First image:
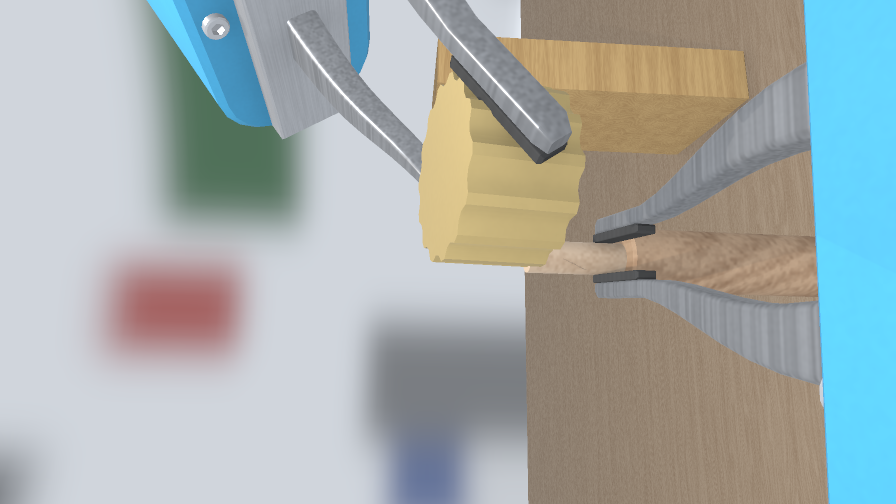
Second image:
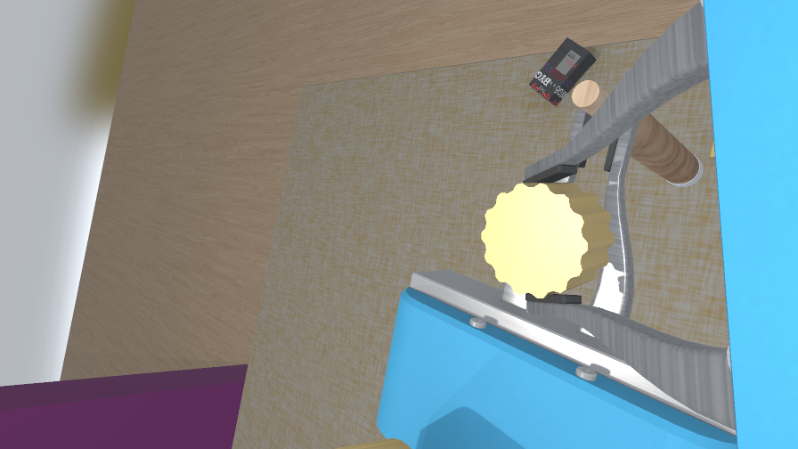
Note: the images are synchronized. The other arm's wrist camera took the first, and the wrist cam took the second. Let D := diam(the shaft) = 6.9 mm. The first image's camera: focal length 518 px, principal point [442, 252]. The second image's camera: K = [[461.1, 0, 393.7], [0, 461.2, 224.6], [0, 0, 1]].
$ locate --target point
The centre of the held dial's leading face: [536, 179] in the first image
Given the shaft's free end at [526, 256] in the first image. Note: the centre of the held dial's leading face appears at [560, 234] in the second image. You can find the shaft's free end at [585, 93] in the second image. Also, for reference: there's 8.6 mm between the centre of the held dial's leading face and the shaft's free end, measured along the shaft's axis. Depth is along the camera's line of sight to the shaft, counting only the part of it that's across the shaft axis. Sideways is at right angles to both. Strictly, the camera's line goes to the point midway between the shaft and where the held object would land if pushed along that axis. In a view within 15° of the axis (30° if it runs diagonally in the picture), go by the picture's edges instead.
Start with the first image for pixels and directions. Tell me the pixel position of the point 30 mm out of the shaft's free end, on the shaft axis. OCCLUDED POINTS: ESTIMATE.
[384, 251]
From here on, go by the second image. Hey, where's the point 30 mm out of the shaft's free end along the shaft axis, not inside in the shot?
[530, 50]
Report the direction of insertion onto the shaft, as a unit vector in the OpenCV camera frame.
[0.68, 0.09, 0.72]
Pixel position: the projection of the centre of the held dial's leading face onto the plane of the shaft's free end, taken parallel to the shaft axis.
[574, 237]
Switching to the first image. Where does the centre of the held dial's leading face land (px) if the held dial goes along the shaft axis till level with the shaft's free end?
[594, 182]
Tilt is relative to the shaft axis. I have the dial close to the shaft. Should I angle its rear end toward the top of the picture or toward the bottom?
Bottom
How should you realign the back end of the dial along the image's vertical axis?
Tilt it down
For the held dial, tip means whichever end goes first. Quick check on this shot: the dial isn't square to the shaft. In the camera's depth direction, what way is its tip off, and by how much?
Away from the camera, 10°
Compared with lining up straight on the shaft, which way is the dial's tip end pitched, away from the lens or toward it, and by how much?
Away from the lens, 10°
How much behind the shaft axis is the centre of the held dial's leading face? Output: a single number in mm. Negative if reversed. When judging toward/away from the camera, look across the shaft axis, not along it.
-34
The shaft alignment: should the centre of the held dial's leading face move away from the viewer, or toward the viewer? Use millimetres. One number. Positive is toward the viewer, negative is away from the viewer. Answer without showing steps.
-34
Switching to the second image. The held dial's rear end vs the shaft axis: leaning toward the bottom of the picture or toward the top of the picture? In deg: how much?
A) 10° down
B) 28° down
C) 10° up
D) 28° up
A
